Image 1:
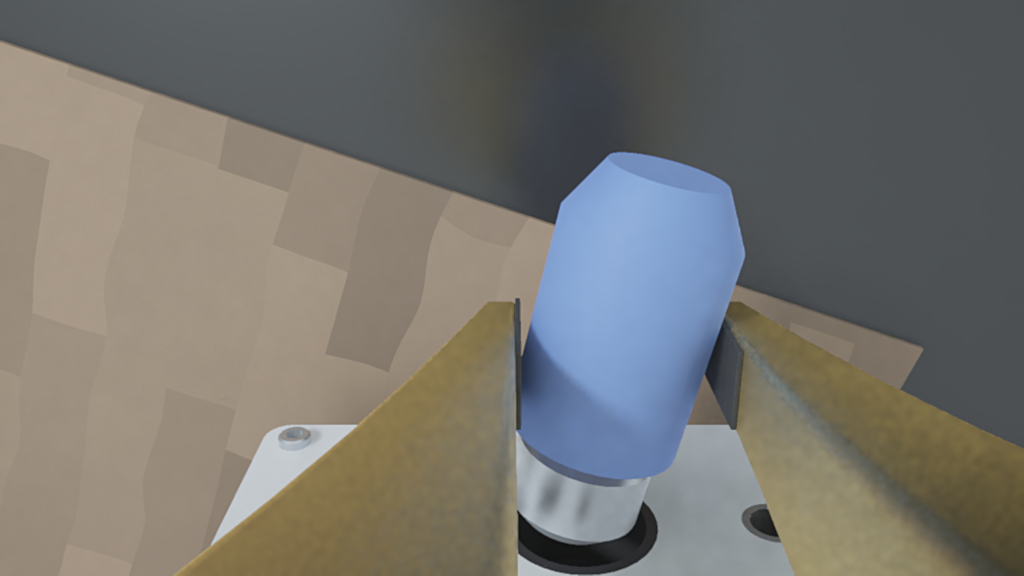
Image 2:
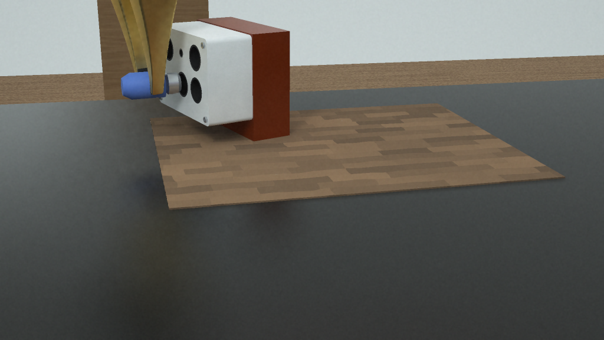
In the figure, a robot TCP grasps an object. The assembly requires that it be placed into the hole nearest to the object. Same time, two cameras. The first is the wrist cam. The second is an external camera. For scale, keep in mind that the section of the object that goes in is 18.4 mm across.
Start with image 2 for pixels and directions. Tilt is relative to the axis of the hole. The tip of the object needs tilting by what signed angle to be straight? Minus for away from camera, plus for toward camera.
-13°
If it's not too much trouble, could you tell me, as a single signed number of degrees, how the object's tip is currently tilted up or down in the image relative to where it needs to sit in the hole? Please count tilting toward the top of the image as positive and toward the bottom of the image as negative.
-3°
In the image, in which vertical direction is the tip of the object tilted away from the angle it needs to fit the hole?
Down
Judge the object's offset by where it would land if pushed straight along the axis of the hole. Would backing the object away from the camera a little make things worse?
No
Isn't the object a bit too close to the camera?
Yes
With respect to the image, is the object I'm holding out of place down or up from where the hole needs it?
up
